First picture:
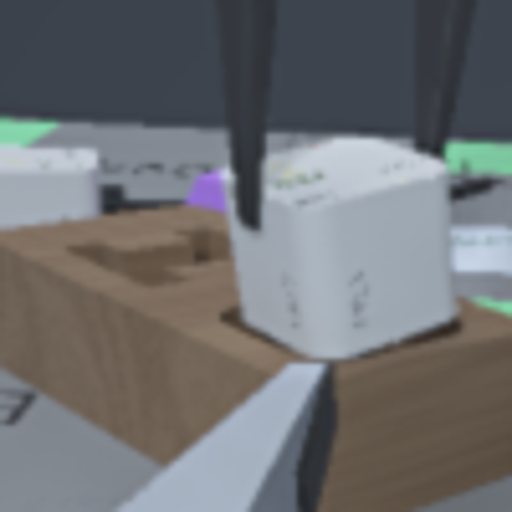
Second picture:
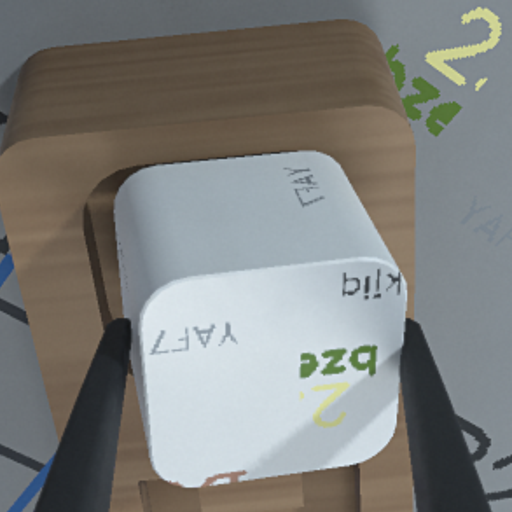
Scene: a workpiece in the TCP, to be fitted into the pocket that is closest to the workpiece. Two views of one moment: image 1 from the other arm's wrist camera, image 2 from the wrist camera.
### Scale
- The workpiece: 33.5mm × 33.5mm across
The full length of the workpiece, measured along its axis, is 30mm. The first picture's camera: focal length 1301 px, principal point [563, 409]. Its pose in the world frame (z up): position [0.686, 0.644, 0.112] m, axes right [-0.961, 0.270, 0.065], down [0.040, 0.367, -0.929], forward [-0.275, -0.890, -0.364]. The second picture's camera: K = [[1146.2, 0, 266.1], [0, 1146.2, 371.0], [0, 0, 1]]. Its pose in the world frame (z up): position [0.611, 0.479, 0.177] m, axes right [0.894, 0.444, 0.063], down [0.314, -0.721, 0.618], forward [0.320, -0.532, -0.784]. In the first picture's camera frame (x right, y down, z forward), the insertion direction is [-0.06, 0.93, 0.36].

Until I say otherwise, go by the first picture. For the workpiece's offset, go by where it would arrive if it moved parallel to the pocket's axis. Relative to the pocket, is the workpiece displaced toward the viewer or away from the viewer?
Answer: Toward the viewer
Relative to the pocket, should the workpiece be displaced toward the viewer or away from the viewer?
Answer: Away from the viewer
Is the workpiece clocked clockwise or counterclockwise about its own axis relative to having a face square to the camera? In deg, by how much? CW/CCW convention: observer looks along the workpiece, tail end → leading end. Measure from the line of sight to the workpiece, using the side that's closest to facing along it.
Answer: counterclockwise, 31°
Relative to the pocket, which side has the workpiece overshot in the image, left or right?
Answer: Right
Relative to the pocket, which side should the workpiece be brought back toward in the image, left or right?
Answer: Left
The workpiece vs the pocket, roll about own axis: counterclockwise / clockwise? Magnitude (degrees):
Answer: clockwise, 4°
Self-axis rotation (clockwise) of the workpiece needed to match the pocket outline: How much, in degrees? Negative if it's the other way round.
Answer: -4
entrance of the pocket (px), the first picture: [342, 320]
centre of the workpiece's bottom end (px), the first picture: [350, 314]
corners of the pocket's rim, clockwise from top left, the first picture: [200, 313], [359, 282], [483, 328], [321, 368]
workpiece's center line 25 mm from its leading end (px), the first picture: [336, 191]
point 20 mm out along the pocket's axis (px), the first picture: [343, 222]
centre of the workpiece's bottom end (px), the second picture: [233, 260]
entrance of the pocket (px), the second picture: [225, 275]
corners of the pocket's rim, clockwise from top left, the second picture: [71, 171], [352, 144], [359, 365], [115, 389]
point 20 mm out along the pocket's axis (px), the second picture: [231, 356]
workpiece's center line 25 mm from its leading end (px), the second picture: [268, 359]
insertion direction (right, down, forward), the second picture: [-0.06, -0.62, 0.78]
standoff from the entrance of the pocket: 2.7 mm
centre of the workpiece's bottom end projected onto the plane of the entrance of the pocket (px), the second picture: [232, 250]
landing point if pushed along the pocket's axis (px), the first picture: [350, 327]
